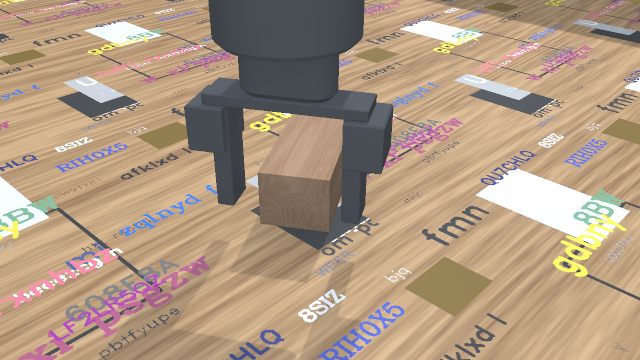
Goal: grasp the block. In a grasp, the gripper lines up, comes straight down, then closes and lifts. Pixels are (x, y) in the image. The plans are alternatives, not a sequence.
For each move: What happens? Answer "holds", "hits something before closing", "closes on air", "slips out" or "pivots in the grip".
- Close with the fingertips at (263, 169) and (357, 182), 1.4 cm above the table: holds
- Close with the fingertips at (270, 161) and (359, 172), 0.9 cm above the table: holds
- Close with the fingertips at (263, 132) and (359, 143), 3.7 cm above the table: closes on air
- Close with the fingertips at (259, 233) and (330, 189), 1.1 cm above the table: hits something before closing
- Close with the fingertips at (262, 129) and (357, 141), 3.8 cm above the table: closes on air
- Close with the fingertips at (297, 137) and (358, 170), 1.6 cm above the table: hits something before closing
